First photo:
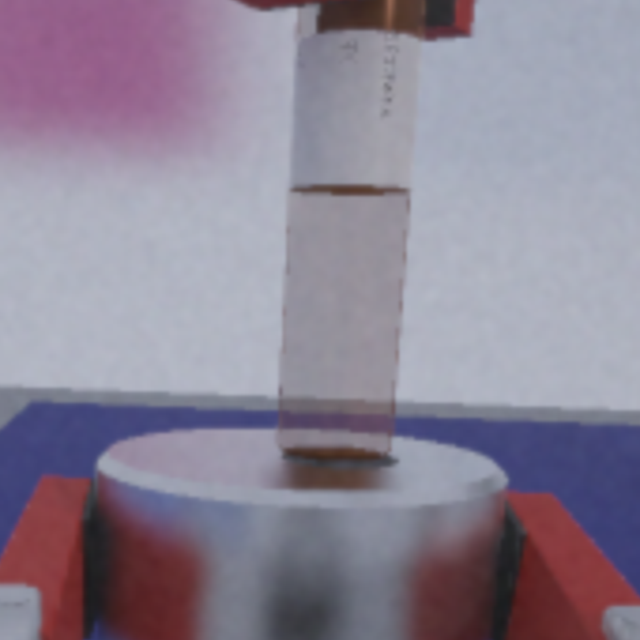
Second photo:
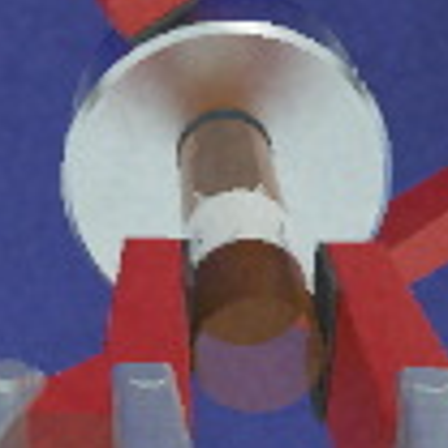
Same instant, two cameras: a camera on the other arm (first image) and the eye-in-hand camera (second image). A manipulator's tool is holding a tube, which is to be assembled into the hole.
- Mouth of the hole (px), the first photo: (339, 458)
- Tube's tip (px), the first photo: (333, 453)
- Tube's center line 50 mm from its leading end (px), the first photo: (354, 110)
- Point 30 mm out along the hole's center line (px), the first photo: (352, 259)
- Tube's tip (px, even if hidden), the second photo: (224, 161)
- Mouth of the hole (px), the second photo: (224, 154)
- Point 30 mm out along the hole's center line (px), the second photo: (234, 212)
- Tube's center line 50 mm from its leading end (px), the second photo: (243, 269)
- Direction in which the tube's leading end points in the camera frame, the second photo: [0.01, -0.47, 0.88]
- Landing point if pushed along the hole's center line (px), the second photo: (224, 160)
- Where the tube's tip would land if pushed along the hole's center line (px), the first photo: (333, 457)
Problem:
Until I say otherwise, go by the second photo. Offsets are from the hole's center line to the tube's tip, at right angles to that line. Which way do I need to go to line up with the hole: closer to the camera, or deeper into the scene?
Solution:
Closer to the camera.
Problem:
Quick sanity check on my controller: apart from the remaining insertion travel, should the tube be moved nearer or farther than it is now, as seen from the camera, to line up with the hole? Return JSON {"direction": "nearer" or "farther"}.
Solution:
{"direction": "nearer"}
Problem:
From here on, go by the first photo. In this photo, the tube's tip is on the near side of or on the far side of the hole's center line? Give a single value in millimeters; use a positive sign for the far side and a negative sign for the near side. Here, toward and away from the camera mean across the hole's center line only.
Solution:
0.4
